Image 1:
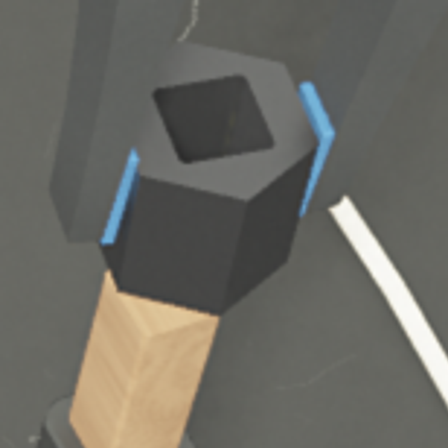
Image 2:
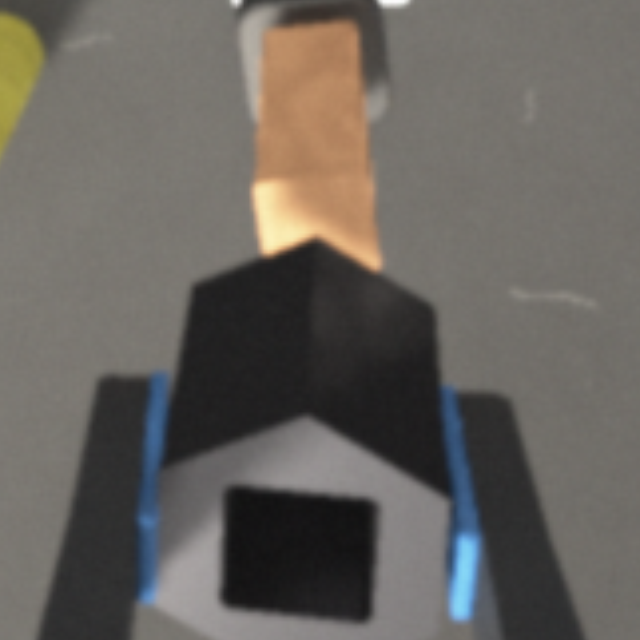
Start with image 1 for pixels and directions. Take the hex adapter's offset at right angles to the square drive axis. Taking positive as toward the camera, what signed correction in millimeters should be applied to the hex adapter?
-3 mm

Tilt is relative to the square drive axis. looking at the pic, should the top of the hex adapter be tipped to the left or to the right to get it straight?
right

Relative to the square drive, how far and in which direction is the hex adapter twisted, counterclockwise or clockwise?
It's twisted 10° clockwise.

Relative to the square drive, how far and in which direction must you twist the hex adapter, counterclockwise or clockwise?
Twist it 10° counterclockwise.

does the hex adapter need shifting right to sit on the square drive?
no
